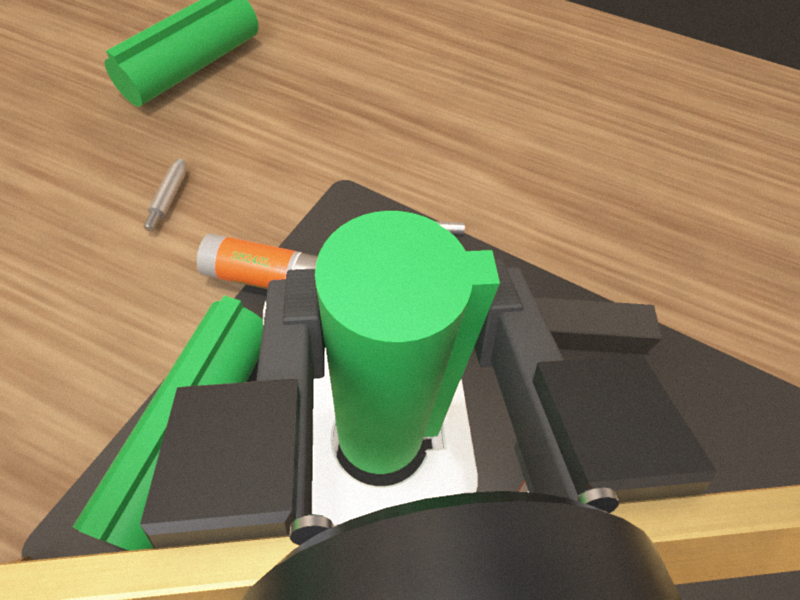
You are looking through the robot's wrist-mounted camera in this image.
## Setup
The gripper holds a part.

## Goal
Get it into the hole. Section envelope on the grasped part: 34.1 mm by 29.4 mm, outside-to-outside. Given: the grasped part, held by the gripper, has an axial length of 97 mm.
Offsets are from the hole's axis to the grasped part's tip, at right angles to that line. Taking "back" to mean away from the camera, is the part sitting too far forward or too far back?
too far back
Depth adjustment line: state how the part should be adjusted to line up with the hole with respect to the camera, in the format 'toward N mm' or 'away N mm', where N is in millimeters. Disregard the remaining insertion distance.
toward 1.6 mm
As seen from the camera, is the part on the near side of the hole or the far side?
far
